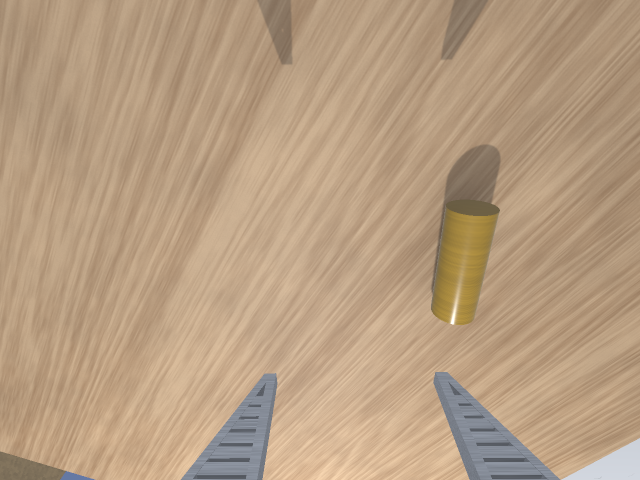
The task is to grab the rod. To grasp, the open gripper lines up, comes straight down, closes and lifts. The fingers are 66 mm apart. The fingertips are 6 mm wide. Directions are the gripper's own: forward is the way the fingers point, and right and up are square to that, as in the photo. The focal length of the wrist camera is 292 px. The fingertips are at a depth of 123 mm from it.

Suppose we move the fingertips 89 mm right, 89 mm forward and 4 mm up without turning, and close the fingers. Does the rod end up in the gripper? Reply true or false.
true

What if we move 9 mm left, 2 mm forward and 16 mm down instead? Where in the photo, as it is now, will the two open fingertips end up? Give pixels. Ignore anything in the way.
(261, 398) and (407, 397)

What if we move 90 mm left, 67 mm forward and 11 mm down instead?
(155, 302) and (256, 301)

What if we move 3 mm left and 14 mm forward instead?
(275, 352) and (418, 351)

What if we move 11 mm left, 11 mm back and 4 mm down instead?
(245, 409) and (413, 408)
